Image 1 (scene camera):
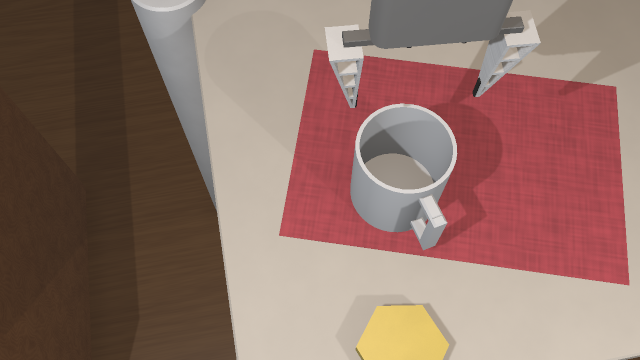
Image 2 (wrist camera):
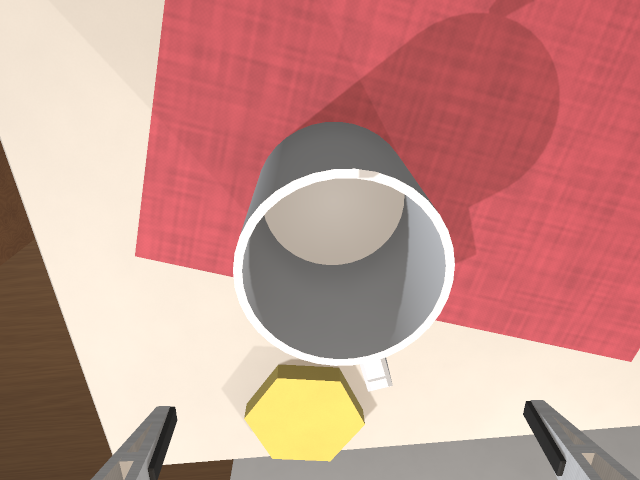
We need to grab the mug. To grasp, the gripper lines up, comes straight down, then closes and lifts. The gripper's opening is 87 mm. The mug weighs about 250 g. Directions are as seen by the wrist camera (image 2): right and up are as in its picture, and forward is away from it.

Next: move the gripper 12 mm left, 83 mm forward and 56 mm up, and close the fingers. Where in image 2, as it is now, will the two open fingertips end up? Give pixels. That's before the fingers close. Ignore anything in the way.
(207, 208) and (414, 206)

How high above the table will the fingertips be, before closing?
66 mm

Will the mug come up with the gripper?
No
